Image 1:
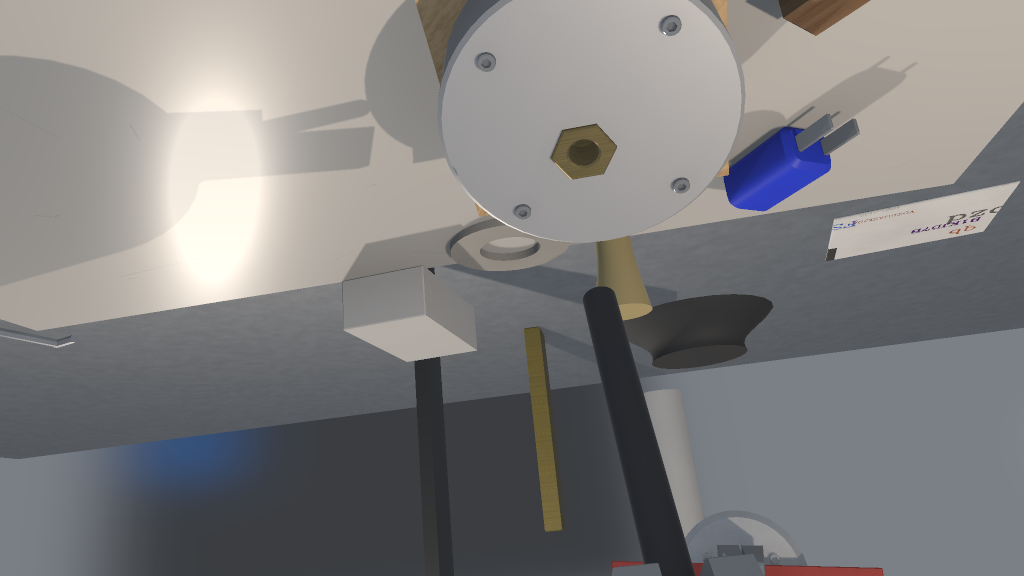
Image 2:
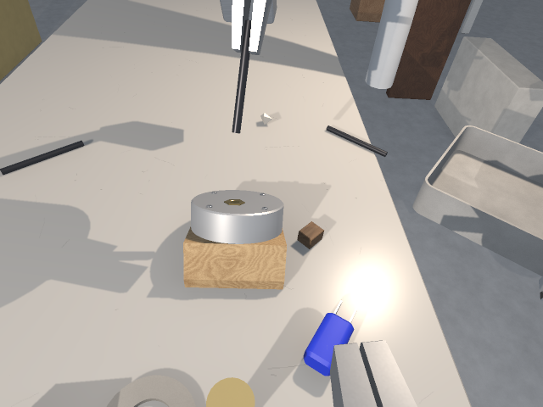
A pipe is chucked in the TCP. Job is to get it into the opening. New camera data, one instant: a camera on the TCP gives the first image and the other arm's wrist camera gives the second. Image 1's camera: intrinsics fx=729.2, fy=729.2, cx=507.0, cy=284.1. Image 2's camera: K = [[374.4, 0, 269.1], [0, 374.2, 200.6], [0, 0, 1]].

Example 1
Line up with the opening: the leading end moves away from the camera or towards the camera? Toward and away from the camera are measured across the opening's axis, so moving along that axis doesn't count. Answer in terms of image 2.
Towards
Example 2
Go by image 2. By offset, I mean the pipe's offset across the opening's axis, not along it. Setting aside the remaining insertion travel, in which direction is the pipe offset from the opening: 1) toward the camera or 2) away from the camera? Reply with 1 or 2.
2
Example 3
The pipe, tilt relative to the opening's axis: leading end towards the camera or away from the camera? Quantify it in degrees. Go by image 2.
Away, 1°
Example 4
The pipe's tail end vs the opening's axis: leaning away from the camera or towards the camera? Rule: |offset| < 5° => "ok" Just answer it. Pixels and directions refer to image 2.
ok
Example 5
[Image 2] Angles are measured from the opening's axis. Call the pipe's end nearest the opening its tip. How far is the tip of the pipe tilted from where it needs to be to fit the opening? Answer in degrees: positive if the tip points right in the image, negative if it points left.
-5°
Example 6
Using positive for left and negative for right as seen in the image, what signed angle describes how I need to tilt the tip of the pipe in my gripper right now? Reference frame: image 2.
-5°
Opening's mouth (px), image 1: [583, 154]
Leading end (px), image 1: [599, 298]
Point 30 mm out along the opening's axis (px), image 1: [592, 222]
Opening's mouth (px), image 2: [234, 201]
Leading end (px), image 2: [236, 132]
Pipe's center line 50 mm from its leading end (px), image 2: [243, 68]
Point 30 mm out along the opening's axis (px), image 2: [235, 166]
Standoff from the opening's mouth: 57.7 mm
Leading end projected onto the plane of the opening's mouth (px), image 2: [234, 201]
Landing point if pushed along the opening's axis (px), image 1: [580, 149]
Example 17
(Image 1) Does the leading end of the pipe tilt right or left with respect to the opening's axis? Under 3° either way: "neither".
Left
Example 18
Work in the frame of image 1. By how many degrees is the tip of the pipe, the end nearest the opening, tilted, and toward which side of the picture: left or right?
5° to the left
